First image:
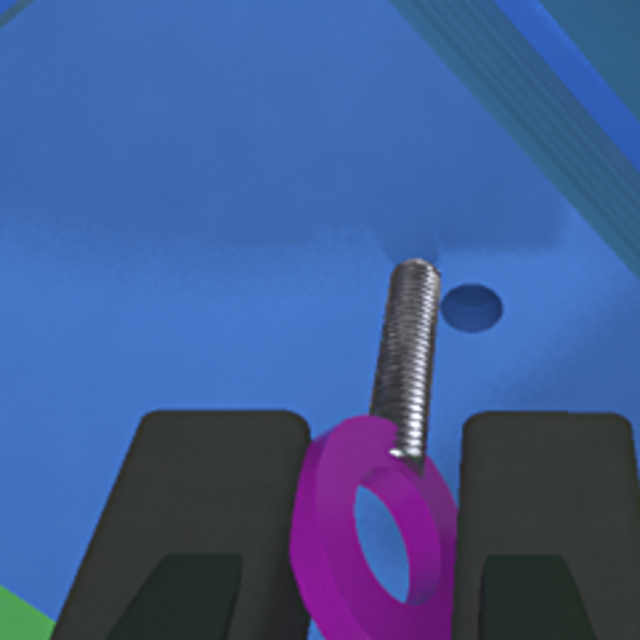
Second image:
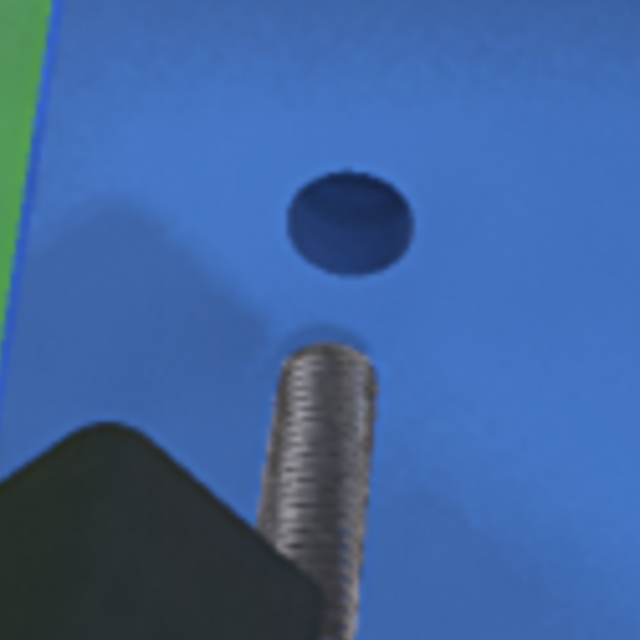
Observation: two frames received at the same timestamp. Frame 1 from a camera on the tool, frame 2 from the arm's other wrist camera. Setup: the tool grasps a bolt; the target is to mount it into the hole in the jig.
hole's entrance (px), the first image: (471, 308)
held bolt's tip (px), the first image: (416, 278)
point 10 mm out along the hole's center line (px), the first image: (467, 407)
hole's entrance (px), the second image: (350, 224)
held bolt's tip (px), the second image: (328, 377)
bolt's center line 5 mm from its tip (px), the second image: (317, 466)
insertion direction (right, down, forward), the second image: [0.00, -0.43, 0.90]
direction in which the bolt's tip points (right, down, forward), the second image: [0.00, -0.43, 0.90]
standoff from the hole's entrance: 1.8 mm
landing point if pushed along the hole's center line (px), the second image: (332, 347)
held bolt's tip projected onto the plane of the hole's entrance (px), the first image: (418, 262)
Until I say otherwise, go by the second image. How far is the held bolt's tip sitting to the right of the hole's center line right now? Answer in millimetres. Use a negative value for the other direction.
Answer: -0.1
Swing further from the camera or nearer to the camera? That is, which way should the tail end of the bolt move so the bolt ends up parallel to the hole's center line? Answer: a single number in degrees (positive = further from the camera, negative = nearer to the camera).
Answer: 0
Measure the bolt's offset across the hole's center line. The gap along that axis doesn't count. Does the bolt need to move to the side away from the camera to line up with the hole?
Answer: No
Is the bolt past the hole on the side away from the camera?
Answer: Yes
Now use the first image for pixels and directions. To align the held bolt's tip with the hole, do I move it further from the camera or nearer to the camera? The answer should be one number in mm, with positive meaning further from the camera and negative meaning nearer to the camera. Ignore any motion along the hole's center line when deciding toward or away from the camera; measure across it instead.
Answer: 4.2
